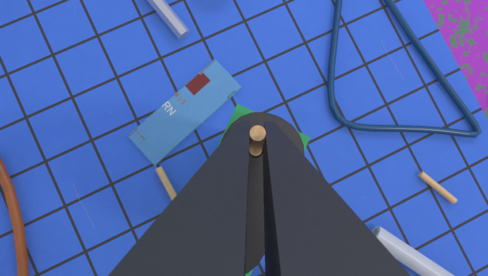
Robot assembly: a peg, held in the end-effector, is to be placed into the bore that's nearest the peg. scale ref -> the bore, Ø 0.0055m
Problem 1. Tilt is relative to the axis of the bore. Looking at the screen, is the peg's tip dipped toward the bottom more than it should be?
Yes

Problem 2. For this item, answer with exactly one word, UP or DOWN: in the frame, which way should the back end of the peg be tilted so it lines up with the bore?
DOWN

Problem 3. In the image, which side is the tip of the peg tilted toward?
Right

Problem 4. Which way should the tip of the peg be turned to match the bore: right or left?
Left

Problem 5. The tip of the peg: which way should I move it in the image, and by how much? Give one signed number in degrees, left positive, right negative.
4°
